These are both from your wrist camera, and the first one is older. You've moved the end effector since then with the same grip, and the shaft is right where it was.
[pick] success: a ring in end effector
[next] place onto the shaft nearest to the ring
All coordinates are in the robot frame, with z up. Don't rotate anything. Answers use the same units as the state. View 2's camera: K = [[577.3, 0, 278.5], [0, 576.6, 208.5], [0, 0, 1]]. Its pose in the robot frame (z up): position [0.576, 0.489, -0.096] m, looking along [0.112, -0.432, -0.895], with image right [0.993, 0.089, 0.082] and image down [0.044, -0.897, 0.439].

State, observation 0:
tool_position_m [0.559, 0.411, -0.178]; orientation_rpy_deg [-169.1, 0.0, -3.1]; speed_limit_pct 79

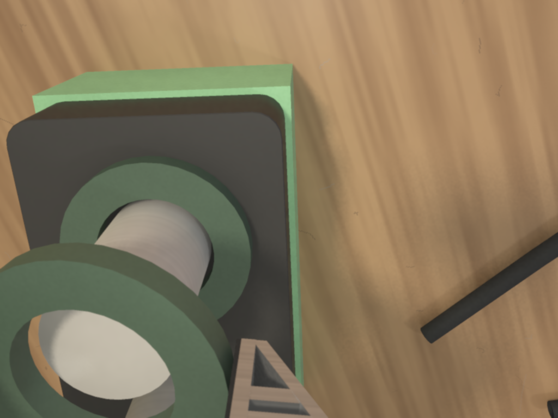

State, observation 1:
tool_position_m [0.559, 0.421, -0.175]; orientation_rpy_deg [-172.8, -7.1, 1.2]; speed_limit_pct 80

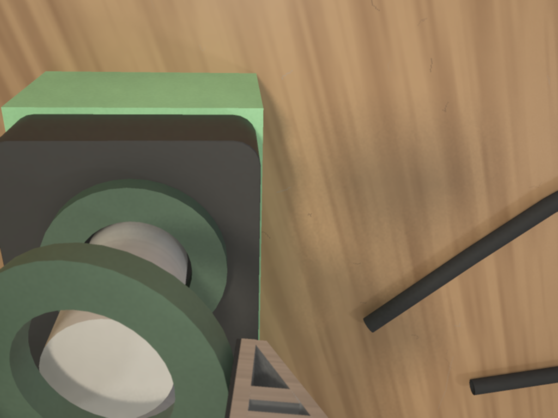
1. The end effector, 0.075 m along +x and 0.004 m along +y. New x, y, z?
[0.634, 0.425, -0.175]
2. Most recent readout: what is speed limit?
80%
